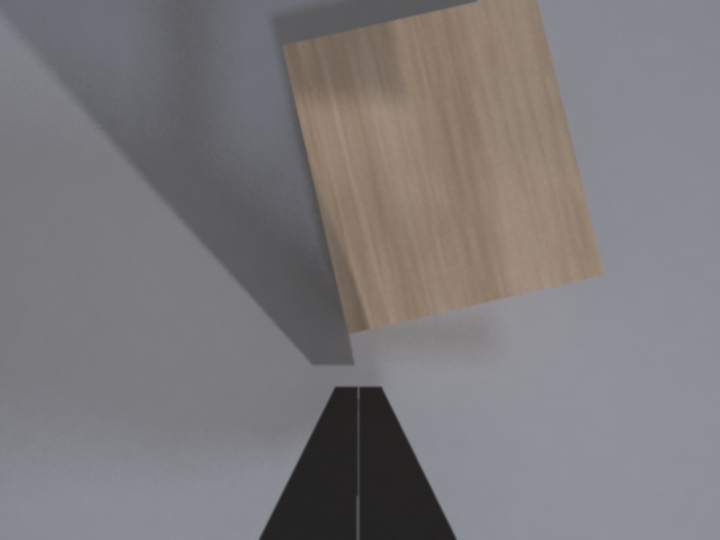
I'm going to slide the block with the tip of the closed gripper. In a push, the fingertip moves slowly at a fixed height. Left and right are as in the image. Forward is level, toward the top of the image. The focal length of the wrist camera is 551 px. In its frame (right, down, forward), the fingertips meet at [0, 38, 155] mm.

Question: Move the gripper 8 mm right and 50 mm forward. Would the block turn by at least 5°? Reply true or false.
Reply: true
